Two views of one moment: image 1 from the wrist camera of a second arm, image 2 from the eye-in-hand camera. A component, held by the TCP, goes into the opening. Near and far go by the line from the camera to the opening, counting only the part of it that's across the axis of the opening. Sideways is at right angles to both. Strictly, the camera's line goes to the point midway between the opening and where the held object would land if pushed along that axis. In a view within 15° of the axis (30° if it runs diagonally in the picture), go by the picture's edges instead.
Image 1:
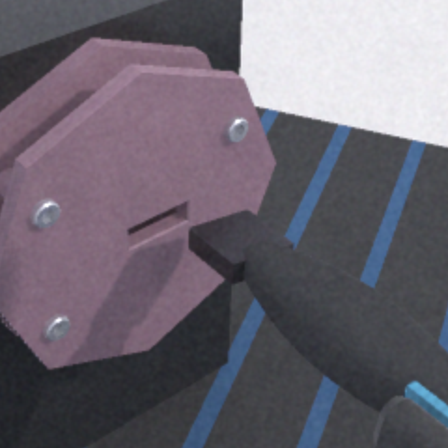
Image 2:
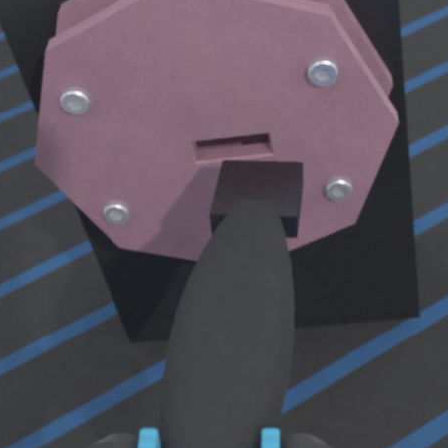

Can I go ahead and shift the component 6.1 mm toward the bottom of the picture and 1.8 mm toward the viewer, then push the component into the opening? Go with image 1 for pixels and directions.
Not yet. Tilt the component's tail end 7.0° away from the viewer, pivoting on its tip. Turn it 6.0° anticlockwise, as seen from its tail end. Then make that move, and guide it straight in.
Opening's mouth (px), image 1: (159, 225)
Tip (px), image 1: (217, 227)
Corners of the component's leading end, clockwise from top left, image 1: (189, 227), (245, 209), (244, 228), (188, 246)
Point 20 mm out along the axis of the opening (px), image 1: (230, 283)
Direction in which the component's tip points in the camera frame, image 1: [-0.61, -0.45, 0.65]
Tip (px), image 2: (263, 171)
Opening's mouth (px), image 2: (231, 149)
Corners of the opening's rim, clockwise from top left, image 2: (191, 143), (268, 134), (271, 154), (196, 162)
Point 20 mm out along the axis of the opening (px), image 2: (226, 232)
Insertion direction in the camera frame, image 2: [0.00, -0.67, 0.74]
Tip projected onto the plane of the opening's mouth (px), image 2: (264, 134)
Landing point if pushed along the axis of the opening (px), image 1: (185, 202)

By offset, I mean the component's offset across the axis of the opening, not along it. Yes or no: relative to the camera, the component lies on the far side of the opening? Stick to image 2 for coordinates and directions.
No
